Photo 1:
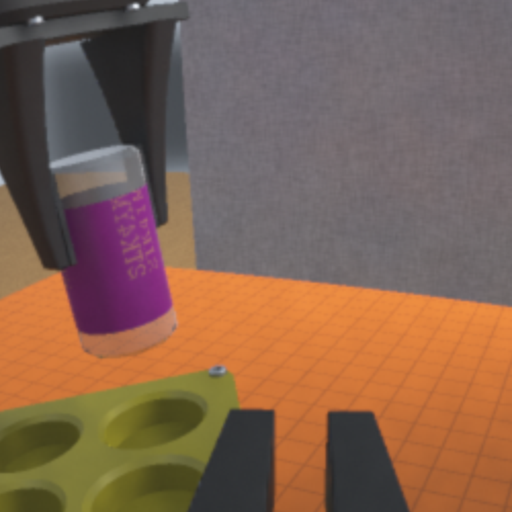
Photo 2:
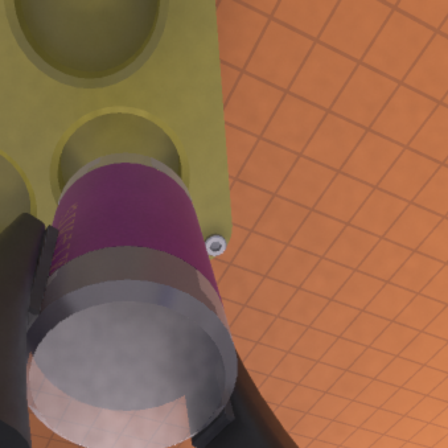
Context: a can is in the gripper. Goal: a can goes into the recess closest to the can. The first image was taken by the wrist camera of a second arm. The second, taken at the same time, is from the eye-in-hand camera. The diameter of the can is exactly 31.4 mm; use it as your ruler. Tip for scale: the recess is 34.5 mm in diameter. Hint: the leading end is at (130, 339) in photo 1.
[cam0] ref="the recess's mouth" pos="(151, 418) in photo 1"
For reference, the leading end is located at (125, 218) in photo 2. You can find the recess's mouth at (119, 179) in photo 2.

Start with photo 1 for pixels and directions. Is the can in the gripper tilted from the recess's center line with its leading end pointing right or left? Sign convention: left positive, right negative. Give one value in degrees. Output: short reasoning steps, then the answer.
Leading end at (130, 339)
50 mm back along its center line: (93, 187)
If it were straight, that would be at (93, 187)
The difference has a component of 0.3 px left
At about 3.36 px/mm, that's 0.3 / 3.36 = 0.1 mm
Its tail end leans asin(0.1 / 50) = 0° that way
Final answer: 0
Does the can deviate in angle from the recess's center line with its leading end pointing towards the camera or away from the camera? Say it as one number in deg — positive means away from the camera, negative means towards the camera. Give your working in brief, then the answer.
If it were straight, the can would be seen about 69° from end-on
It's seen about 69° from end-on
Its tail end leans 69 - 69 = 0°
Final answer: 0
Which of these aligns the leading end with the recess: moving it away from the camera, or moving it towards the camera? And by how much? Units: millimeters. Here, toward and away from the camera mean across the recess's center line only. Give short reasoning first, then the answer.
Photo 1: leading end at (130, 339), recess at (151, 418)
Photo 2: leading end at (125, 218), recess at (119, 179)
Let g be the gap along the axis, d the offset away from photo 1's camera, and s the offset to the right in photo 1
s ≈ -0.1 mm
In photo 1 it looks 25.9 mm out along the axis: 0.89 g + 0.46 d = 25.9
In photo 2 it looks 1.3 mm across the axis (right is positive): 0.94 d + 0.34 s = 1.3
Solving: g = 28.4 mm, d = 1.4 mm
Final answer: 1.4 mm towards
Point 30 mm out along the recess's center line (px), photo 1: (130, 336)
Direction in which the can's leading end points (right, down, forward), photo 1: [0.16, 0.89, 0.43]
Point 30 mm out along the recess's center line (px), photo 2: (119, 223)
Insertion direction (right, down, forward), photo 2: [-0.01, -0.54, 0.84]
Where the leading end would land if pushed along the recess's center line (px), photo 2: (124, 177)
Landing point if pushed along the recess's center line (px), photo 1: (151, 416)
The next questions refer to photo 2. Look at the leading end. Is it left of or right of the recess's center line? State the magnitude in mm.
1.4 mm right
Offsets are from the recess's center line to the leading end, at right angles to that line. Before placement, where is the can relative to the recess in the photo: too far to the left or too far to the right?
It's too far to the right.
